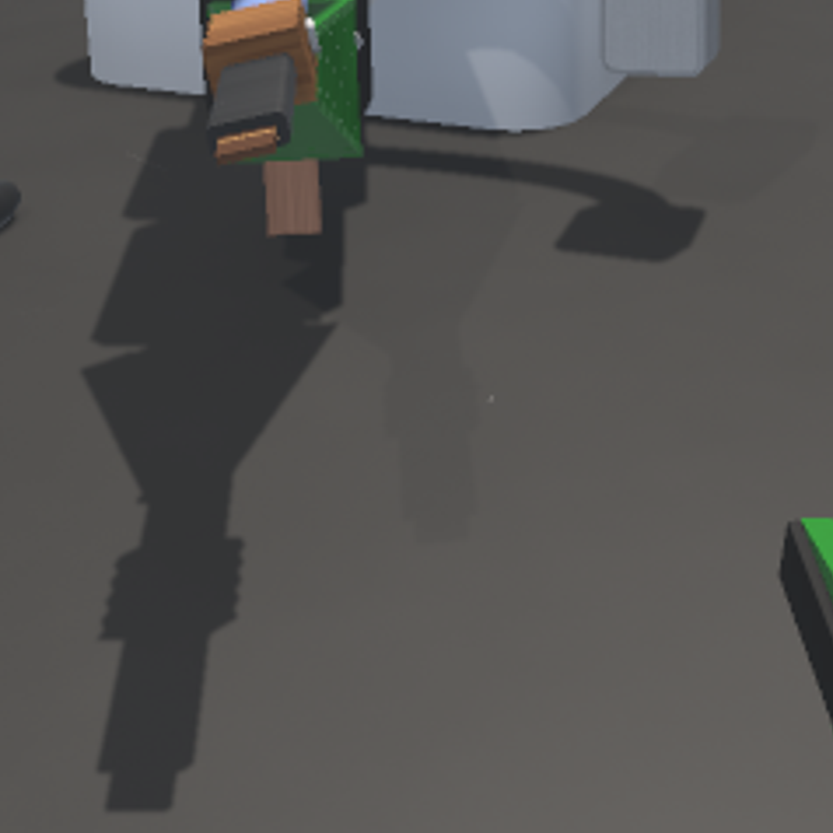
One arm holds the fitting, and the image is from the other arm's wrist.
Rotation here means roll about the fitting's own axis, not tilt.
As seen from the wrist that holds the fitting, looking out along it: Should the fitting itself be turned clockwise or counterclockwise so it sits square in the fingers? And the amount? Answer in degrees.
Counterclockwise, 11°
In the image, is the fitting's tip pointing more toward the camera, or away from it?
Toward
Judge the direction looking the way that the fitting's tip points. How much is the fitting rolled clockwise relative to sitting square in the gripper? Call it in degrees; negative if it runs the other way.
11
